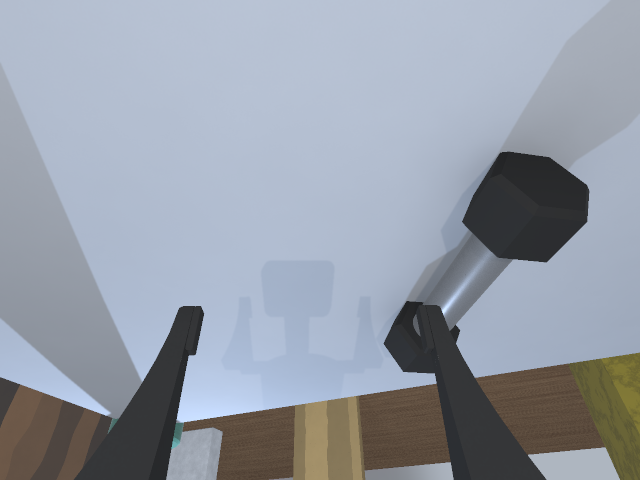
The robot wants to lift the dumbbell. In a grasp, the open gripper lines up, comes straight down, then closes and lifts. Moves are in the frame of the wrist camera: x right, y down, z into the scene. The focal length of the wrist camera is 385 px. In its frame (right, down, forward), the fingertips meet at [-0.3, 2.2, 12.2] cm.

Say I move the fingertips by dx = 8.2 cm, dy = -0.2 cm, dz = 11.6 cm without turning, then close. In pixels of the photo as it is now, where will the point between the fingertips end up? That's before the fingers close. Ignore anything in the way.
[448, 271]

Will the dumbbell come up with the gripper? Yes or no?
Yes

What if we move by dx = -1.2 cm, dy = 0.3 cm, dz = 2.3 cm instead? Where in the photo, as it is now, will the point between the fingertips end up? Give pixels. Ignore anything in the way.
[280, 306]

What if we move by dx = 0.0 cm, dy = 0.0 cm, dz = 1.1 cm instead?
[311, 303]

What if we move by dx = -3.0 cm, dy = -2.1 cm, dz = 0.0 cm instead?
[217, 243]

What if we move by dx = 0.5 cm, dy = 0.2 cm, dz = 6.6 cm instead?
[324, 287]

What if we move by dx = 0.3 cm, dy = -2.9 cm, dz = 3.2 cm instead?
[319, 221]

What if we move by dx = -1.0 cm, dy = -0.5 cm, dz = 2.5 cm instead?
[287, 283]

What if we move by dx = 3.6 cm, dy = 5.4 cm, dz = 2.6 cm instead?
[406, 437]

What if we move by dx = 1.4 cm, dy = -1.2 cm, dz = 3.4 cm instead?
[347, 264]
